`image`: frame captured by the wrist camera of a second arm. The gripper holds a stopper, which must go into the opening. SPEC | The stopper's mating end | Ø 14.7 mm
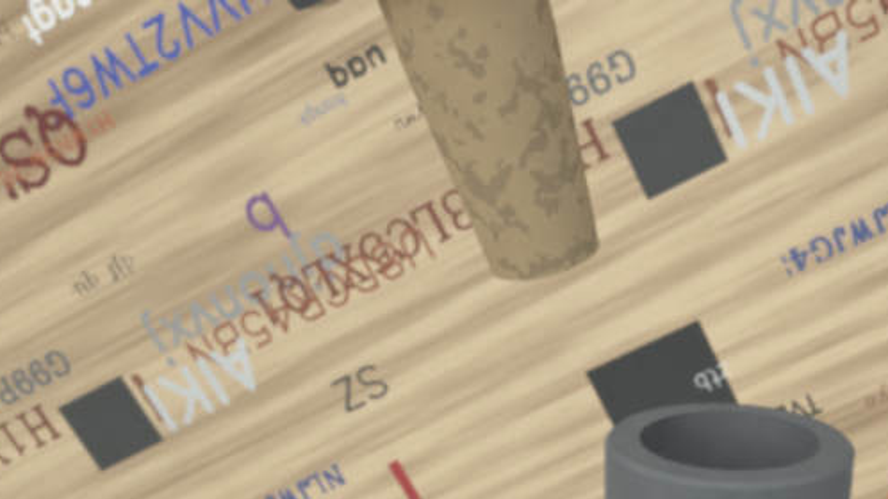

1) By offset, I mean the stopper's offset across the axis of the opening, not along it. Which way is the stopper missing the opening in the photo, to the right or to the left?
It's missing it to the left.
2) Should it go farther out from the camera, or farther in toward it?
Farther in toward the camera, 29 mm.
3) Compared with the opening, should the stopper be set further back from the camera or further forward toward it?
Further forward
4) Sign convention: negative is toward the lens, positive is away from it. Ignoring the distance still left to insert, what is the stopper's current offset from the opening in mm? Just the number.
29
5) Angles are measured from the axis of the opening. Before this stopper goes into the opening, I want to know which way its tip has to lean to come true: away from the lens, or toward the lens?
Toward the lens
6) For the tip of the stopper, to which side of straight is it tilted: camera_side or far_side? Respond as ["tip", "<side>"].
["tip", "far_side"]
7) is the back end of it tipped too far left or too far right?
left
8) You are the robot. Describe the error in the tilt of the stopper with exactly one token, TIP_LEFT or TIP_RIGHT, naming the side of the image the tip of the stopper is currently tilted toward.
TIP_RIGHT
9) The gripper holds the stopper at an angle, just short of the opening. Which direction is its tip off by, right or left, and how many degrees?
Right, 14 degrees
